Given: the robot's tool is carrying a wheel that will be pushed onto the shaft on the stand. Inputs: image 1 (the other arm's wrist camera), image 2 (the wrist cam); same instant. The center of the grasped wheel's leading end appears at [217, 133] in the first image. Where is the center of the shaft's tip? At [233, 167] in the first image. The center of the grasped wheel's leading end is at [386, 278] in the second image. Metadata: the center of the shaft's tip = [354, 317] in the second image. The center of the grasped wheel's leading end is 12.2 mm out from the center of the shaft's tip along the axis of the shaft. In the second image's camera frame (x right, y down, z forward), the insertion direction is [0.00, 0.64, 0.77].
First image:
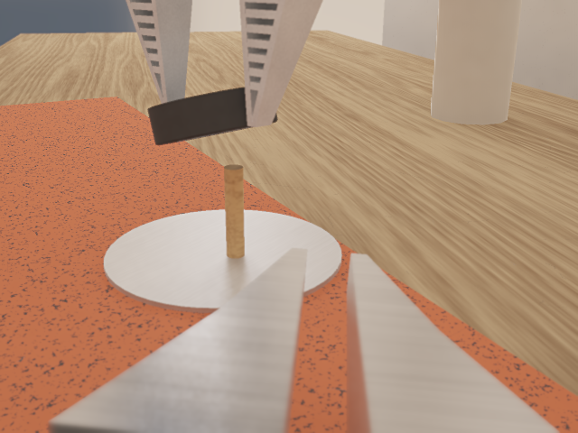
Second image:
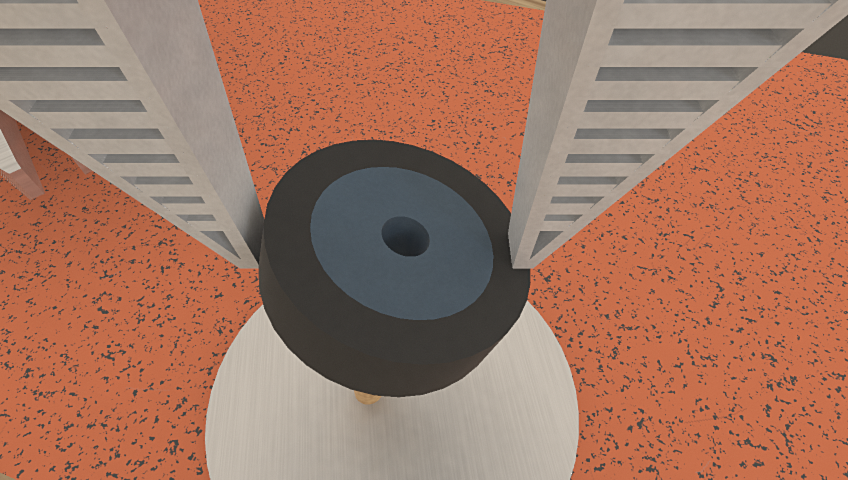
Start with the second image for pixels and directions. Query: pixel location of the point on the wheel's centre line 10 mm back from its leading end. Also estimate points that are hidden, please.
[399, 249]
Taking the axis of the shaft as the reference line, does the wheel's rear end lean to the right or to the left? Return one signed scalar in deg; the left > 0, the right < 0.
-16.7
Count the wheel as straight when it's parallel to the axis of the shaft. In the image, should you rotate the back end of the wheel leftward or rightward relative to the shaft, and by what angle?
Leftward, 16.7°
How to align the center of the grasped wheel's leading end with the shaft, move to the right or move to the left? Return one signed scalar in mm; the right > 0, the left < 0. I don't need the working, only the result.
-7.5
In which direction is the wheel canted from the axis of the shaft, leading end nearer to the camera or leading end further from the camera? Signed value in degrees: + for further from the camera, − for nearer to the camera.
4.8
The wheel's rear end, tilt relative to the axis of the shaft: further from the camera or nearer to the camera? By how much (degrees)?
Nearer, 4.8°
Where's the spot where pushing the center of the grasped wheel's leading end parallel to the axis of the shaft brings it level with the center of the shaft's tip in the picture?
[389, 312]
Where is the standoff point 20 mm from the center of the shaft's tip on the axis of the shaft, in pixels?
[343, 259]
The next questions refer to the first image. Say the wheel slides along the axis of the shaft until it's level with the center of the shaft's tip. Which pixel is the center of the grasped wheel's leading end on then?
[218, 164]
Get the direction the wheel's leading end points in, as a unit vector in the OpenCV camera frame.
[0.19, 0.97, 0.14]
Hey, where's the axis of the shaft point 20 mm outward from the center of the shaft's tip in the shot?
[232, 116]
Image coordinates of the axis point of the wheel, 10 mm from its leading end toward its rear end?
[212, 108]
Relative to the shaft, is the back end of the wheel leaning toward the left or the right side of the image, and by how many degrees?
Toward the left side, 10.3 degrees
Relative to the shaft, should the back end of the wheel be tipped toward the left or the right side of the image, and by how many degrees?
Toward the right side, 10.3 degrees
